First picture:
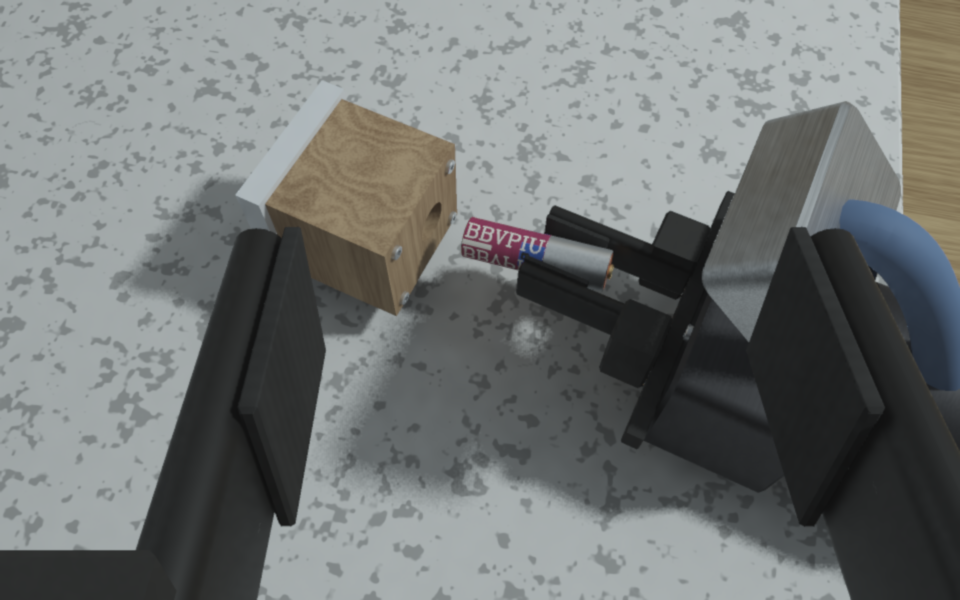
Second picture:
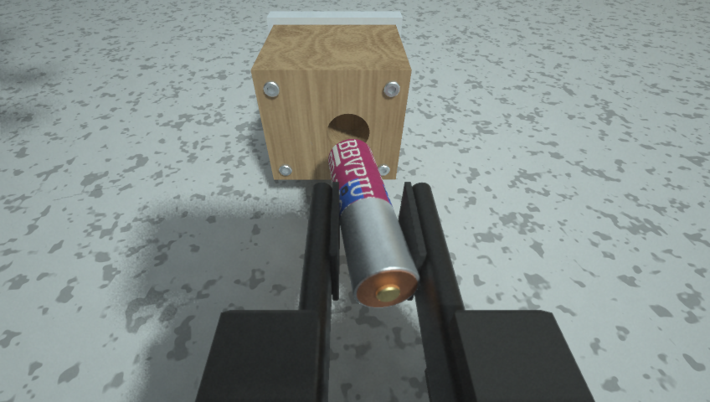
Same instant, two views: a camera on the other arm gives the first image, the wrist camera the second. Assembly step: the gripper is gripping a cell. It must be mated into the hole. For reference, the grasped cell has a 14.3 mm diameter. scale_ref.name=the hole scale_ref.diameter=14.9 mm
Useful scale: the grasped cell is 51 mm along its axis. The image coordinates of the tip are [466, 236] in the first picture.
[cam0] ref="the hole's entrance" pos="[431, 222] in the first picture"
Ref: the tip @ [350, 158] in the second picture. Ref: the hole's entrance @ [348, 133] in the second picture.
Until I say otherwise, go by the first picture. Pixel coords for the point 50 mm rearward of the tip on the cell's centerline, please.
[608, 271]
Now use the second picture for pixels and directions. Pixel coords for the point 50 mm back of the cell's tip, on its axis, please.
[387, 290]
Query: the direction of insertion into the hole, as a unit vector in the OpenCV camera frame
[0.00, -0.72, 0.70]
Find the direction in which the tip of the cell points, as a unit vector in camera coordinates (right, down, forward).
[-0.14, -0.67, 0.73]
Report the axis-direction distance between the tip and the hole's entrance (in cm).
1.34 cm
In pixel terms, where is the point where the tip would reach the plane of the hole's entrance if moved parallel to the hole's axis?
[349, 135]
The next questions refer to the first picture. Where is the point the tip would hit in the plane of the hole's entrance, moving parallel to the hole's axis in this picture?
[432, 222]
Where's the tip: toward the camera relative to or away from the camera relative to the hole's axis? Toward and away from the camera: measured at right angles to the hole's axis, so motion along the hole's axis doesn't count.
Away
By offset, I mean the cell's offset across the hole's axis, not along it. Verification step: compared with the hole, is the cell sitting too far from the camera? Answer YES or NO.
YES
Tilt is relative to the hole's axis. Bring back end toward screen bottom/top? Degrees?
Toward screen bottom, 9°
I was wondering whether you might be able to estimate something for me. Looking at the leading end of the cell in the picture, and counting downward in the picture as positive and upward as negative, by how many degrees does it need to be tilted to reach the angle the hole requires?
-9°
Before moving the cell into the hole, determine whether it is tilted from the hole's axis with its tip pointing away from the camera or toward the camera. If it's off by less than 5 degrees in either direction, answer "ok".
ok
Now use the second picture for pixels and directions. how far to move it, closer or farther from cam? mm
closer, 0.7 mm
